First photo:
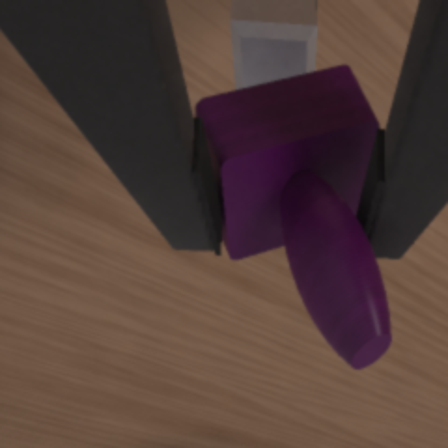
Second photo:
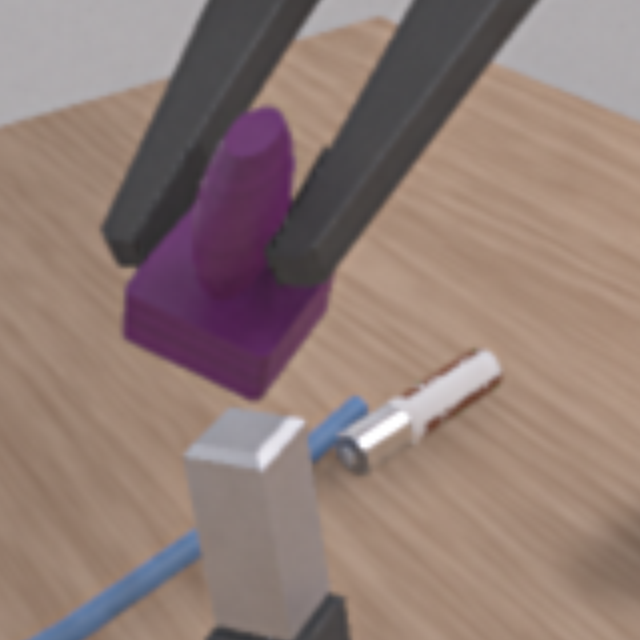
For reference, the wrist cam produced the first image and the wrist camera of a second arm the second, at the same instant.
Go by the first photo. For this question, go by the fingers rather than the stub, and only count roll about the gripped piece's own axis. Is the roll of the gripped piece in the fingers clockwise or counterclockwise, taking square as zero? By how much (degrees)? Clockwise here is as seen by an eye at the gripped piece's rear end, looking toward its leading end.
clockwise, 2 degrees
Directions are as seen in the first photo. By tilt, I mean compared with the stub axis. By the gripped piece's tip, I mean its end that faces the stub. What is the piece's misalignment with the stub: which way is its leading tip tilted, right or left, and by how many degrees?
Left, 23 degrees
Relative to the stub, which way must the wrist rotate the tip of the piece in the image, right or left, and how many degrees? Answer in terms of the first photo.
Right, 23 degrees
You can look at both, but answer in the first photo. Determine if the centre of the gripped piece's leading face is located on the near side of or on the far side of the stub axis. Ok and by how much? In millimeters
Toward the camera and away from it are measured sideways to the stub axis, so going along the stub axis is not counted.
0 mm
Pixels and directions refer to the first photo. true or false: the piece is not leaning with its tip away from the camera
true
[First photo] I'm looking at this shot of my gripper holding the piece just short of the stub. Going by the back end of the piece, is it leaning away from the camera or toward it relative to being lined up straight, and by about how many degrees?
Away from the camera, 11°
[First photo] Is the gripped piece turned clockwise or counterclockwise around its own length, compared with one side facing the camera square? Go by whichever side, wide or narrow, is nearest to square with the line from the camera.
clockwise
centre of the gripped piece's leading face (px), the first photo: [273, 144]
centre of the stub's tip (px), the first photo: [274, 73]
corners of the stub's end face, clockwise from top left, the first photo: [240, 36], [307, 41], [305, 105], [244, 102]
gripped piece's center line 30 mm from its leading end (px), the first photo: [353, 315]
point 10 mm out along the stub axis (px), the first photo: [273, 113]
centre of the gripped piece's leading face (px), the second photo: [226, 322]
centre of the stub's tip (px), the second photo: [242, 429]
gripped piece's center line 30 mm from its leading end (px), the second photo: [249, 166]
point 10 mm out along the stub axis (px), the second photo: [232, 371]
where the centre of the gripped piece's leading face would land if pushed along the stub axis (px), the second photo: [244, 428]
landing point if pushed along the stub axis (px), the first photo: [274, 70]
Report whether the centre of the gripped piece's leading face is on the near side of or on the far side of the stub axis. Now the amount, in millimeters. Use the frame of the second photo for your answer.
0 mm
